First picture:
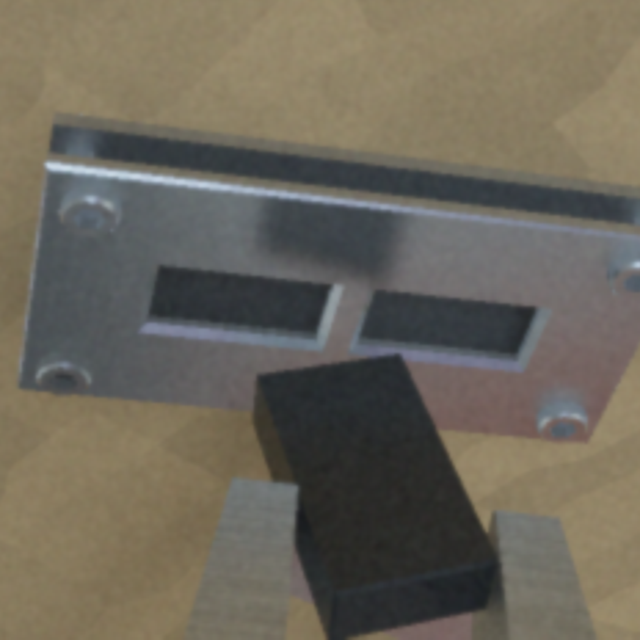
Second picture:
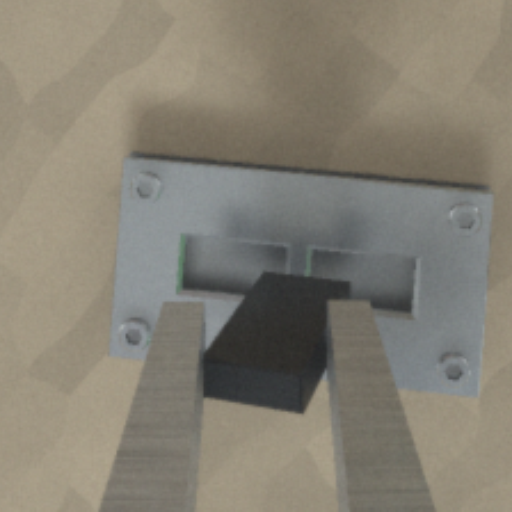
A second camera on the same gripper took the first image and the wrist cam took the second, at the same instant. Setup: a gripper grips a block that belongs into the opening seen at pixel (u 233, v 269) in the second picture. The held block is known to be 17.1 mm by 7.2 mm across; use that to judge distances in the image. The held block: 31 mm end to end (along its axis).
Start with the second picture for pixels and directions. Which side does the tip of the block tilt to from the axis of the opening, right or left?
right

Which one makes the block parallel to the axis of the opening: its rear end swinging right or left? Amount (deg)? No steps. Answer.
11 deg right
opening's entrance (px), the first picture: [449, 331]

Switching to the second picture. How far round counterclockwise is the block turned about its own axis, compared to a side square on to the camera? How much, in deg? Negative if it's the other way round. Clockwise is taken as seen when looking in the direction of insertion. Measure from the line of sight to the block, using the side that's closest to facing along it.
30
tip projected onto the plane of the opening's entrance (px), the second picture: [310, 277]
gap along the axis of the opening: 9.5 mm
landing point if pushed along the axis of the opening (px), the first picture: [324, 318]

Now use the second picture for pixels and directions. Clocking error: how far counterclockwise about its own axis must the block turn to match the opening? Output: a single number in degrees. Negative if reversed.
-5

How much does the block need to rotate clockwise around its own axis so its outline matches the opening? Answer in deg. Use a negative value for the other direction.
5
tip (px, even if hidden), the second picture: [307, 293]
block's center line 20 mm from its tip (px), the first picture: [380, 518]
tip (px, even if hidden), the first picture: [325, 384]
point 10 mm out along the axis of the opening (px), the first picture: [455, 401]
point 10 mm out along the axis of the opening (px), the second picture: [226, 285]
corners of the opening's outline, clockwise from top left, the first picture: [375, 294], [543, 312], [518, 367], [356, 350]

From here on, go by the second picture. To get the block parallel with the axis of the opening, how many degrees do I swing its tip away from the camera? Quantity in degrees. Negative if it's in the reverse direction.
15

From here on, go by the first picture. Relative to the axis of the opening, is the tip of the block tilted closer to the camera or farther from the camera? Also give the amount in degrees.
8 deg farther

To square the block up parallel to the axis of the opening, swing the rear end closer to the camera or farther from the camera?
farther
